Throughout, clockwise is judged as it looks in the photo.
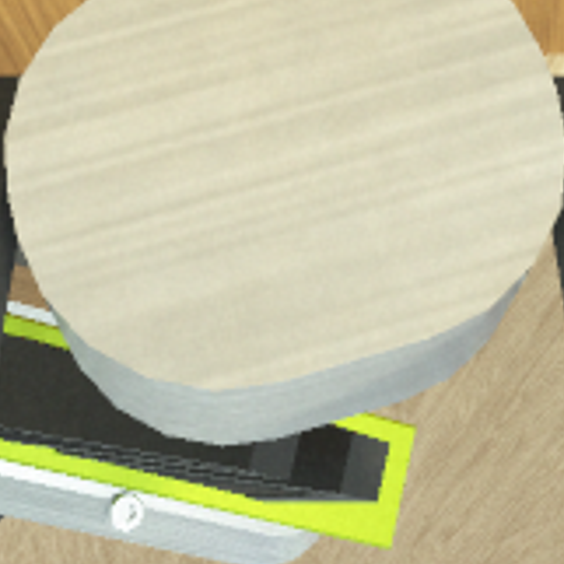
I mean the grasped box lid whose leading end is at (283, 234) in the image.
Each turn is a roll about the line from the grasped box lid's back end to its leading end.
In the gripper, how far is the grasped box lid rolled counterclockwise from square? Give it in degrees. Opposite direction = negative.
17
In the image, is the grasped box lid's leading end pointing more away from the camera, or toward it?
away
